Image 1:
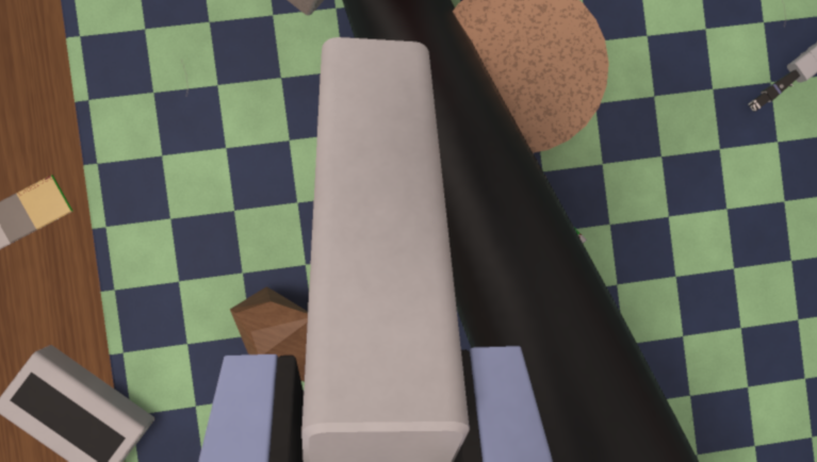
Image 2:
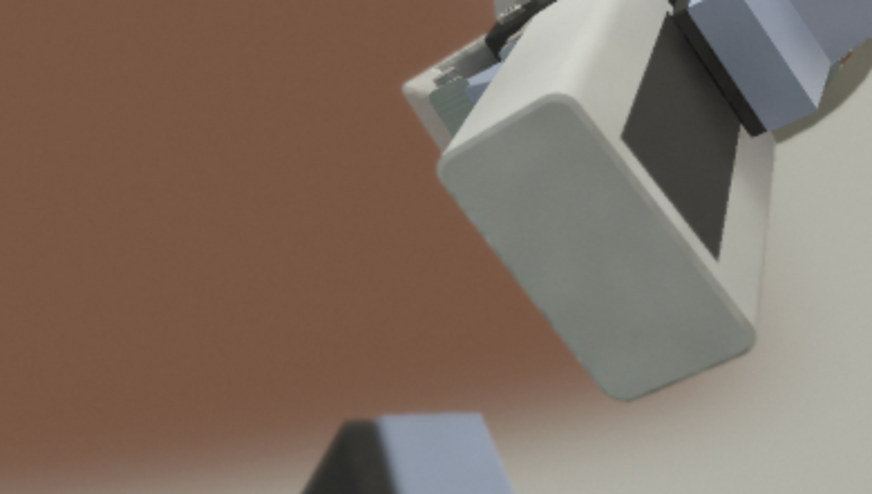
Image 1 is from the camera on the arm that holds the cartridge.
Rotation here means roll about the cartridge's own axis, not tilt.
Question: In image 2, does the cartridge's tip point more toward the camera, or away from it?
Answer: toward
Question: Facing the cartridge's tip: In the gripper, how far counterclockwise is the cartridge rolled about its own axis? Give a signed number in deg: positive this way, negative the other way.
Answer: 4
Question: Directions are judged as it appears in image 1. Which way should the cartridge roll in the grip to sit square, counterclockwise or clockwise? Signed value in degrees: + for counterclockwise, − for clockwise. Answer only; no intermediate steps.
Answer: 4
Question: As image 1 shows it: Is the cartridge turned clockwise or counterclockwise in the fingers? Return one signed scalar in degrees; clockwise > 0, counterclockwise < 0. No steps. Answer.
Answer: 4
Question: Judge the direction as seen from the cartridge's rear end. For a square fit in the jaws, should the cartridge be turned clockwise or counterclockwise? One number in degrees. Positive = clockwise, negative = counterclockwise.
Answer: -4
